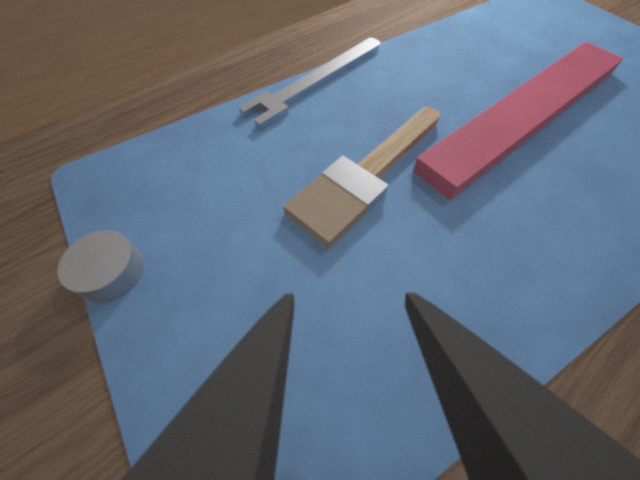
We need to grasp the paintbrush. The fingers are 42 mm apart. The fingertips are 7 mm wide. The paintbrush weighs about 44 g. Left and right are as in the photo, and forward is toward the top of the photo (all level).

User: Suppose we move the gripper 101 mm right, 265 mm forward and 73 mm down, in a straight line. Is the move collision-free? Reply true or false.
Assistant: true
